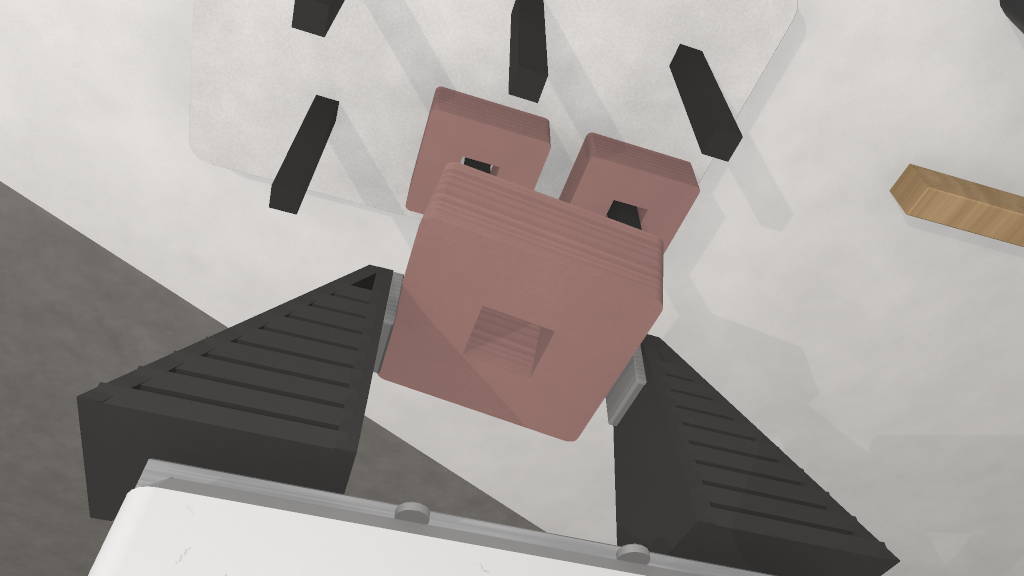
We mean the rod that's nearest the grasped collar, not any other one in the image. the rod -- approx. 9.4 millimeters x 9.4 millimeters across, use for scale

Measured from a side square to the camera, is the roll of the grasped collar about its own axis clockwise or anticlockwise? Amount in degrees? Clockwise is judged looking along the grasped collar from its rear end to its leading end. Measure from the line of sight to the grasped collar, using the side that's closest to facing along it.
clockwise, 8°
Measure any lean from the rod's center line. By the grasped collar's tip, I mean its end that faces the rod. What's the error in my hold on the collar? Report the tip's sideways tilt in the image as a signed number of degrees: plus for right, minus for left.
9°
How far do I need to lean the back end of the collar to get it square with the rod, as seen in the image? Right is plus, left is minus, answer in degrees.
9°
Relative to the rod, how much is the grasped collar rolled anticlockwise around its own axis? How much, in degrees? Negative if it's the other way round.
0
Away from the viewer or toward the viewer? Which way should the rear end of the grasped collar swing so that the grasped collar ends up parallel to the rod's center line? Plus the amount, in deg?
0°
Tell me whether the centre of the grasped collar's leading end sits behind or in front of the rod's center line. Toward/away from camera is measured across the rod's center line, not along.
behind
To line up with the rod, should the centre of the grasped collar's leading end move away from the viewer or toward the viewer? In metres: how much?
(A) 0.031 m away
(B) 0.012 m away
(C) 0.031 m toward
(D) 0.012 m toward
D
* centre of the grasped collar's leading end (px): [522, 280]
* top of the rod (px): [528, 84]
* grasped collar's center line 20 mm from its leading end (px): [507, 342]
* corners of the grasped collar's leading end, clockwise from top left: [447, 157], [667, 238], [582, 379], [399, 315]
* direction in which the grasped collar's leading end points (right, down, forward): [0.16, -0.64, 0.75]
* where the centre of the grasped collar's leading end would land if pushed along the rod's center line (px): [522, 120]
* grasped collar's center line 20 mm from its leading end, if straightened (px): [522, 343]
